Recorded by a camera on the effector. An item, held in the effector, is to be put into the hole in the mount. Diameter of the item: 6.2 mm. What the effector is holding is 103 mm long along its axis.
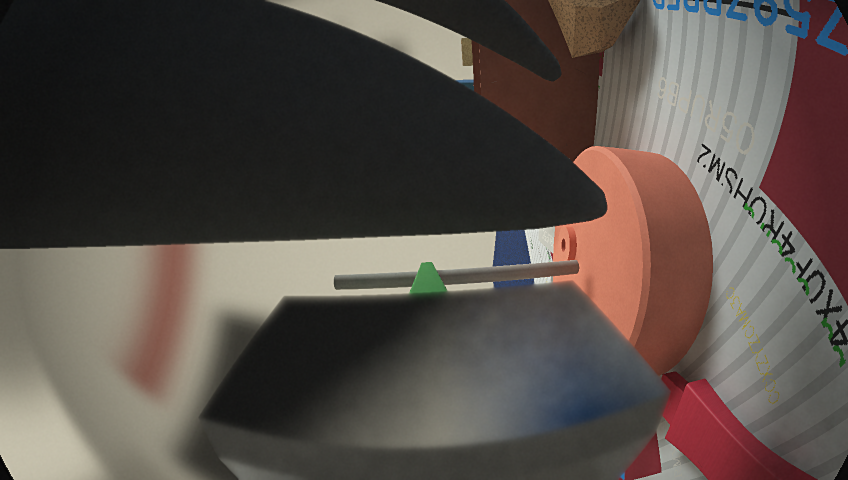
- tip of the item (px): (575, 266)
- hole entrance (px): (563, 245)
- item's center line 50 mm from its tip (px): (464, 276)
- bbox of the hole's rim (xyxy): [561, 238, 565, 252]
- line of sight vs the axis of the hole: 72.0 deg
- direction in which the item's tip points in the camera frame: [1.00, -0.06, -0.01]
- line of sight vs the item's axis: 61.3 deg
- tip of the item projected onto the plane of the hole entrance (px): (580, 266)
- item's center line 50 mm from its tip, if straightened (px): (463, 266)
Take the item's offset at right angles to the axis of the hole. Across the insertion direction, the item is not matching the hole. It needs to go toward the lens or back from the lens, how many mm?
Back from the lens, 25.7 mm.
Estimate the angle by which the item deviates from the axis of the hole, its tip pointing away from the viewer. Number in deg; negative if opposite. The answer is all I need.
8.6
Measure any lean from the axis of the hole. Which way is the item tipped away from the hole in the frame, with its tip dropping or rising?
rising
